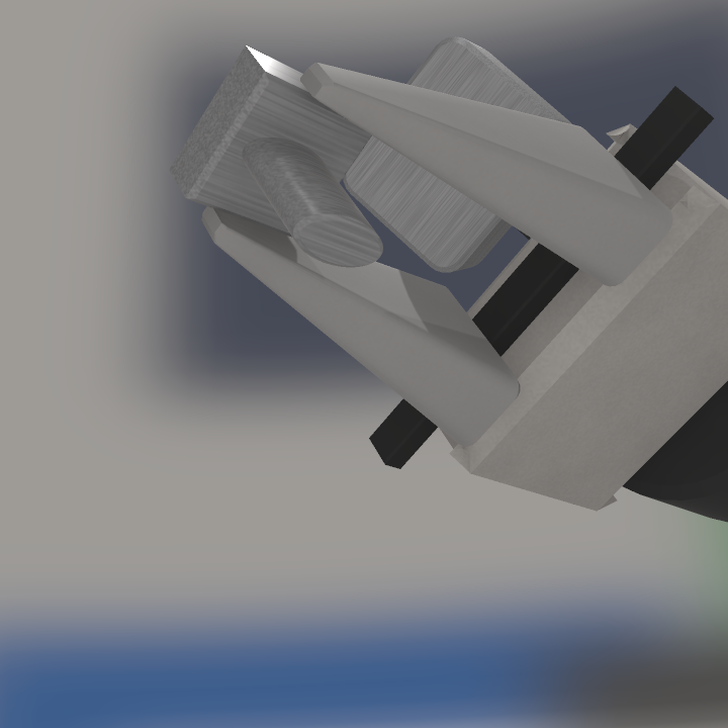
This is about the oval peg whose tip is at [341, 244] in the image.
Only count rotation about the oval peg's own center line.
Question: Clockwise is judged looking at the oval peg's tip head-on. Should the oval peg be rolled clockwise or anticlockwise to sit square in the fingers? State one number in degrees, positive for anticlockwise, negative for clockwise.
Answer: -3.8
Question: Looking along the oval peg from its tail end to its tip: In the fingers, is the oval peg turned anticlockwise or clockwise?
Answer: clockwise
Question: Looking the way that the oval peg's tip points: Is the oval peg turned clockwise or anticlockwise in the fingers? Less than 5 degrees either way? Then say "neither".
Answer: neither
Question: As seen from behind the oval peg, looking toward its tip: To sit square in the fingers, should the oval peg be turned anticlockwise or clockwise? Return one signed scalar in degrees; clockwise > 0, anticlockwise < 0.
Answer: -3.8
